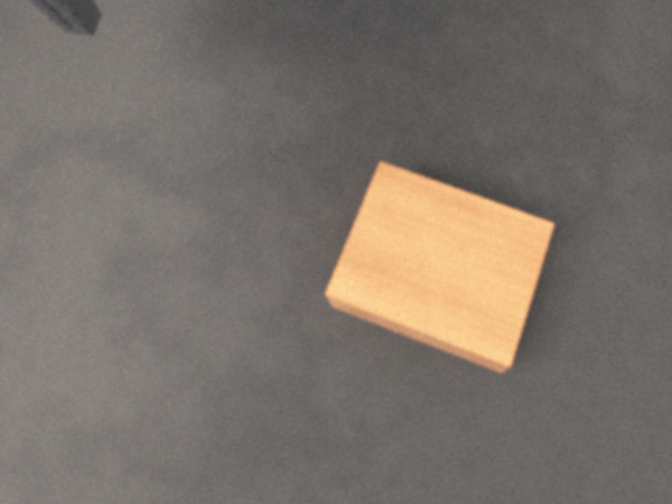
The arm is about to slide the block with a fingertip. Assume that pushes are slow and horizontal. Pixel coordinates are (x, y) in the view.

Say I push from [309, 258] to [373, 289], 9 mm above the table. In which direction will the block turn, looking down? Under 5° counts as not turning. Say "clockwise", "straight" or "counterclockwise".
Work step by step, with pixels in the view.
In the view, it goes mostly right.
The center of mass is at [440, 266].
The push's line passes below the center of mass.
Pushing right, below the center of mass, turns it counterclockwise.
Answer: counterclockwise
